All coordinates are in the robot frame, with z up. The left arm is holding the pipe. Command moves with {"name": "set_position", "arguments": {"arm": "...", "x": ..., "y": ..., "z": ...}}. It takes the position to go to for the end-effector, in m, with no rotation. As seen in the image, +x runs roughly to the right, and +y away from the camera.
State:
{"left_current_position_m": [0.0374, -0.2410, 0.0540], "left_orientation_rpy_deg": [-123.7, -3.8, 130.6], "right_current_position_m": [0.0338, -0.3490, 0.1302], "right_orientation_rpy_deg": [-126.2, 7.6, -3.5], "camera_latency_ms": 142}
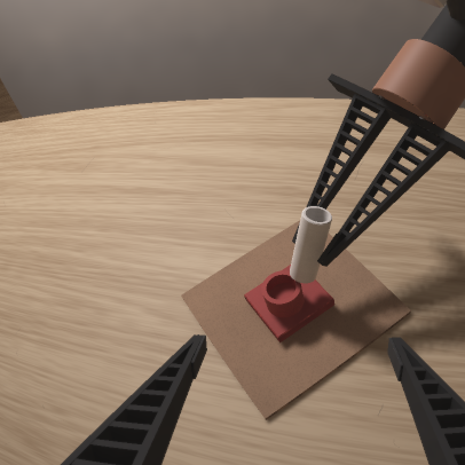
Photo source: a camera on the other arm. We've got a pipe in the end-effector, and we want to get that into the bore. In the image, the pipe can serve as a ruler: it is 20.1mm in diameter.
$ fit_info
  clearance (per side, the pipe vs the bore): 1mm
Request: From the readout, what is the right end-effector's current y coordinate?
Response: -0.3490 m
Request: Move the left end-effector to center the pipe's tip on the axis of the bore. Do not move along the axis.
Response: {"name": "set_position", "arguments": {"arm": "left", "x": 0.0205, "y": -0.2482, "z": 0.0540}}
